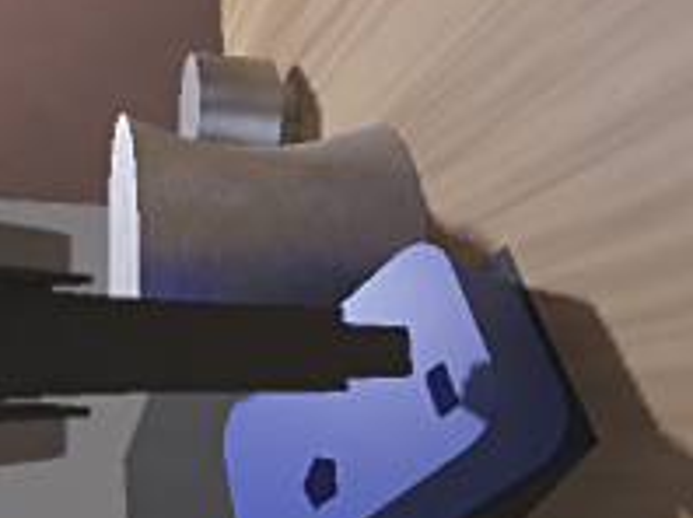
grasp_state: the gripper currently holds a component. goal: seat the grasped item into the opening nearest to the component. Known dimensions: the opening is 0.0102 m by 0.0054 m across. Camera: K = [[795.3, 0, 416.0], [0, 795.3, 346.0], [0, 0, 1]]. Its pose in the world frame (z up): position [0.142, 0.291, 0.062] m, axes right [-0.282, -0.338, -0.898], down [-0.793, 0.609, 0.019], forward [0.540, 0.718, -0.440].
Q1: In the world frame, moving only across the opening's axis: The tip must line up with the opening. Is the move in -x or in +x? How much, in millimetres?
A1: -x, 6.5 mm
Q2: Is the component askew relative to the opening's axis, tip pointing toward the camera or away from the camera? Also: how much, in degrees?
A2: away, 9 degrees
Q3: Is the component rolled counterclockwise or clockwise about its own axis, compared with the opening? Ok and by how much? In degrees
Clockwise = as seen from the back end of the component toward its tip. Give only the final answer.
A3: clockwise, 28 degrees
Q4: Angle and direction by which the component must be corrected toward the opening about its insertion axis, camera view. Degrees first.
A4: 28° counterclockwise
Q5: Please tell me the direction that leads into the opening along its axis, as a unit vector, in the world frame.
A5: [0.00, 0.42, -0.91]
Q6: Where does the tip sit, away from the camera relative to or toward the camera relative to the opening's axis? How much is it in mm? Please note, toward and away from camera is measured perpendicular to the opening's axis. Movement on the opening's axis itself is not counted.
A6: away, 5.0 mm
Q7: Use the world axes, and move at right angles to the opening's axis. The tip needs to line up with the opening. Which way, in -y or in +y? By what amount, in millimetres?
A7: -y, 0.4 mm
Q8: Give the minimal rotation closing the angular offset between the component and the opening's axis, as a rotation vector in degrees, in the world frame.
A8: [2, 13, 6]
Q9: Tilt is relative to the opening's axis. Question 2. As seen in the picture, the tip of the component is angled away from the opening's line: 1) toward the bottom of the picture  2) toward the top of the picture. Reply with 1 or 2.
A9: 2
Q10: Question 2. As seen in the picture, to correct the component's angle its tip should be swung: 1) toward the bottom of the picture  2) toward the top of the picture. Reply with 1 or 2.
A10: 1
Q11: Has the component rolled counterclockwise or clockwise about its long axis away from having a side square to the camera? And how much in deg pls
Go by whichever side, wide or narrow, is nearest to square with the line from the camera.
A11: counterclockwise, 7 degrees
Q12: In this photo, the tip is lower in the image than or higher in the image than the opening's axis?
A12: higher
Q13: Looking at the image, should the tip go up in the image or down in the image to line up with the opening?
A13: down
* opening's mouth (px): [441, 389]
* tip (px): [402, 352]
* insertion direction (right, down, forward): [0.67, 0.24, 0.70]
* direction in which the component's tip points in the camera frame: [0.61, 0.02, 0.80]
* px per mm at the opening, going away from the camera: 4.1
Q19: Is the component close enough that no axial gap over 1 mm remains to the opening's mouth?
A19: no
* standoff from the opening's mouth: 7.3 mm
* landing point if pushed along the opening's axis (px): [429, 361]
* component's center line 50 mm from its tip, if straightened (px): [147, 264]
